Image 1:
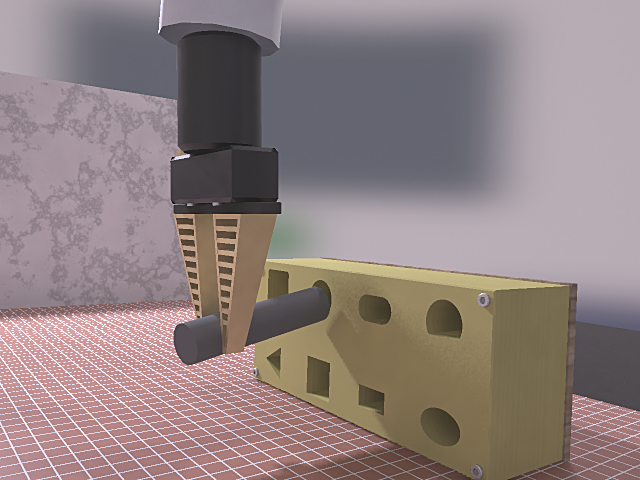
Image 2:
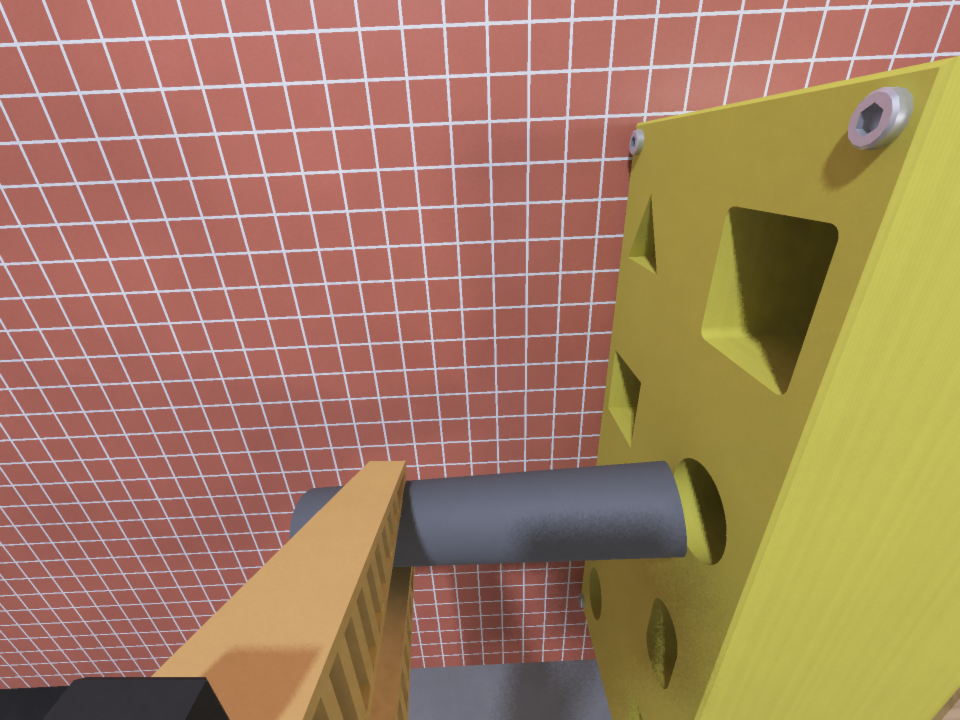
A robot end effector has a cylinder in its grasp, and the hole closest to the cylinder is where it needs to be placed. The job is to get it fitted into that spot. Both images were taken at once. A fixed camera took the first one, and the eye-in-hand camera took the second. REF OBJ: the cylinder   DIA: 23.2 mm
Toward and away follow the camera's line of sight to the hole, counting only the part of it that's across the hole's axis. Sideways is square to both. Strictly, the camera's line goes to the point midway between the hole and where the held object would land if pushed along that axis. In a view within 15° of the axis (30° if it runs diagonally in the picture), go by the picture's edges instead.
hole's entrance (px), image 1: (320, 298)
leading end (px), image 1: (317, 303)
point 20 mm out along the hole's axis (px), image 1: (295, 299)
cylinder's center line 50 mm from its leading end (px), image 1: (259, 321)
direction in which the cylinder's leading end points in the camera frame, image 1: [0.69, -0.14, 0.71]
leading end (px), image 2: (672, 507)
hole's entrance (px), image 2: (696, 509)
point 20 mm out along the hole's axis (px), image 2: (615, 512)
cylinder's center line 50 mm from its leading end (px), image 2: (481, 517)
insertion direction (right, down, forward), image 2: [1.00, -0.04, 0.01]
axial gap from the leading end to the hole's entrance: 4.1 mm
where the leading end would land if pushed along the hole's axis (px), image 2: (688, 506)
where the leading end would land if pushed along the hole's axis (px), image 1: (322, 303)
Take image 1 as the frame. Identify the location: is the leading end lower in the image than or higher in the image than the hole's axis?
lower
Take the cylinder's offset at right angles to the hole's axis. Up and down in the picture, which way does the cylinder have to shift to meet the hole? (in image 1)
Up
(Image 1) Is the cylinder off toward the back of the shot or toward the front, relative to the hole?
Toward the front
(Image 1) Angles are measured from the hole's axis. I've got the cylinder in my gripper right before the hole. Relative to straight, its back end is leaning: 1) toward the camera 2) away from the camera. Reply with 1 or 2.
1
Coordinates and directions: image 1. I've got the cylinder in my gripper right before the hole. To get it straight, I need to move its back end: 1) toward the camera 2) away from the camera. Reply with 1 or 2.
2
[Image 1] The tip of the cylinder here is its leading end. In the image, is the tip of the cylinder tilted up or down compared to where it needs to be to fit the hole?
up
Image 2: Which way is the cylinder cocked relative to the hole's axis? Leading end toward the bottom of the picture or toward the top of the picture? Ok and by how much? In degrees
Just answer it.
up, 1 deg
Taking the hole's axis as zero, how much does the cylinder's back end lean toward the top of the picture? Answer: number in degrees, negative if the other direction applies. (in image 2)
-1
